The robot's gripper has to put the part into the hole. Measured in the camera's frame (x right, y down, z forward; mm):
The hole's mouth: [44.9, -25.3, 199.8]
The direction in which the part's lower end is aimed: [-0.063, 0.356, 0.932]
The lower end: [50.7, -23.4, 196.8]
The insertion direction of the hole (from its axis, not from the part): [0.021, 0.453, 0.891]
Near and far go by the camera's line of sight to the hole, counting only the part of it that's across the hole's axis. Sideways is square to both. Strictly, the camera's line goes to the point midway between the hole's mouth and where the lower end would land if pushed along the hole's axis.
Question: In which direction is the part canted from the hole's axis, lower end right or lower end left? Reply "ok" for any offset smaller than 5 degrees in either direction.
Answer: Left

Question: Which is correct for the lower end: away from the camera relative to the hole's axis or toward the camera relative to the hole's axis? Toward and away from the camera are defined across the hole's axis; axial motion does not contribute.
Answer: Toward

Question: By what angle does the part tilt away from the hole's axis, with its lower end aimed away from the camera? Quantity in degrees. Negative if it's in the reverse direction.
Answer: 3.8

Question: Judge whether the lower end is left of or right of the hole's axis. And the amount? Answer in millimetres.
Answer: 7 mm right
